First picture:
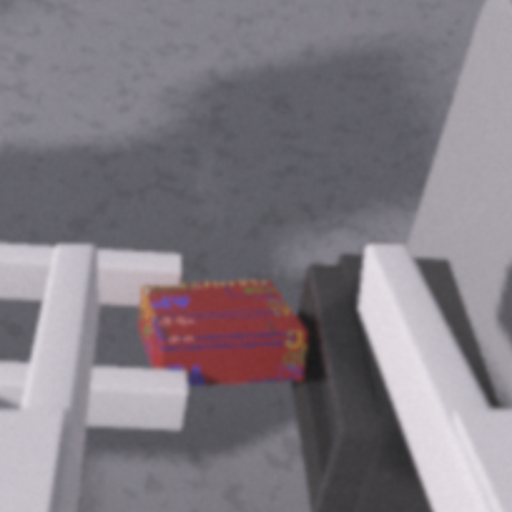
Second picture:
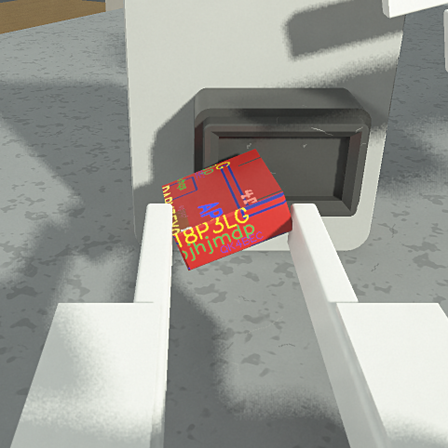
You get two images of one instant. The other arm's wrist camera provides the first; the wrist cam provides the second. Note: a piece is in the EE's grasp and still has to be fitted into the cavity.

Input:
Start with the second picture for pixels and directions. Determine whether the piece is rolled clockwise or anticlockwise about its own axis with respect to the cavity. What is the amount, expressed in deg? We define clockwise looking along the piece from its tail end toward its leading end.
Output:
anticlockwise, 21°
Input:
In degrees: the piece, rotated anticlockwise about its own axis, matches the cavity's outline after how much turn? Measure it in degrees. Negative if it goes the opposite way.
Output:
-21
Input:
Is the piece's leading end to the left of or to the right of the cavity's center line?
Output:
left
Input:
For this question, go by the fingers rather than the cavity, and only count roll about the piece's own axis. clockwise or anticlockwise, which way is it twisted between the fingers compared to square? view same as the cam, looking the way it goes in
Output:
anticlockwise
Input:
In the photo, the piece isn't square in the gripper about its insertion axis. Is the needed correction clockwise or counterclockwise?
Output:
Clockwise
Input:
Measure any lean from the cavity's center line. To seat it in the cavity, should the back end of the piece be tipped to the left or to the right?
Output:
left
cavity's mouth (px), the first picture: (310, 388)
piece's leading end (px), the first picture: (287, 327)
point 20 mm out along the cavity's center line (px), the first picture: (192, 384)
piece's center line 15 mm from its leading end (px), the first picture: (206, 331)
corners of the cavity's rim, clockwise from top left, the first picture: (307, 289), (333, 428), (313, 495), (291, 356)
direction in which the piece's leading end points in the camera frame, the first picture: [0.99, -0.04, 0.16]
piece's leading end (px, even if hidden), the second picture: (214, 183)
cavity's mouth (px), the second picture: (283, 172)
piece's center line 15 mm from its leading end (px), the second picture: (225, 210)
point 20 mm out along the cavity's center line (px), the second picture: (296, 209)
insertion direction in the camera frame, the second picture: [0.00, -0.48, 0.88]
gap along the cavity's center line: 2 mm
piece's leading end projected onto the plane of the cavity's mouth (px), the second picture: (214, 180)
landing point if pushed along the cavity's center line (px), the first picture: (296, 328)
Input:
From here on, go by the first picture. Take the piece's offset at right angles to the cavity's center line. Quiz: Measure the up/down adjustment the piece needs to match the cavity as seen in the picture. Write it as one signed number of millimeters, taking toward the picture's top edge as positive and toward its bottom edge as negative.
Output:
-10 mm
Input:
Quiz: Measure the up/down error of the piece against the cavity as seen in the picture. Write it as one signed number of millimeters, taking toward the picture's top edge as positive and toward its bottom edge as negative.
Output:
+10 mm
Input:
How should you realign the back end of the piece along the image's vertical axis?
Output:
Tilt it up
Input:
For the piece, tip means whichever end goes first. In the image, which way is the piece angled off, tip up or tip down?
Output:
Tip up
